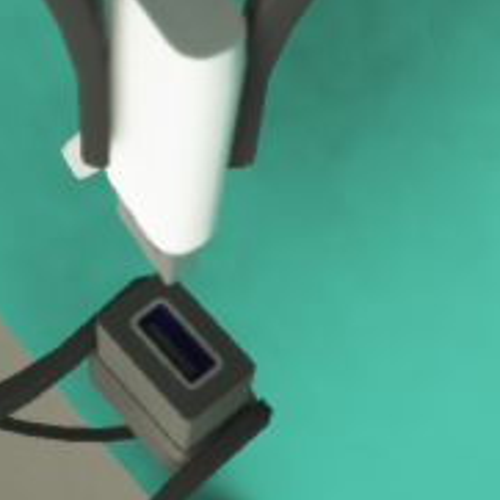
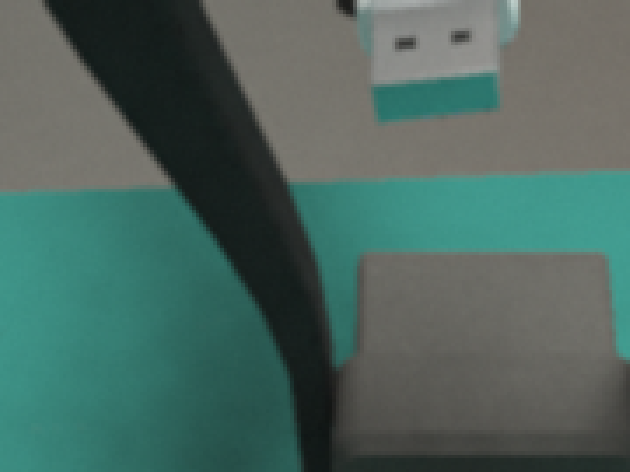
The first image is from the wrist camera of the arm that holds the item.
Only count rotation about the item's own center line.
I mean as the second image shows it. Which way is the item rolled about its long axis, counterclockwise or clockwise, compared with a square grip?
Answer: Clockwise
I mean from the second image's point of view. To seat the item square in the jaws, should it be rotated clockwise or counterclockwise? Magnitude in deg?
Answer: Counterclockwise, 32 degrees
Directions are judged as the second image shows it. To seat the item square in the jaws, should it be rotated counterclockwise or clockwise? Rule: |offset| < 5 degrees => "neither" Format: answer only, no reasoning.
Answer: Counterclockwise
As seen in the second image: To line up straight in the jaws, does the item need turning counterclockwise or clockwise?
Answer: Counterclockwise
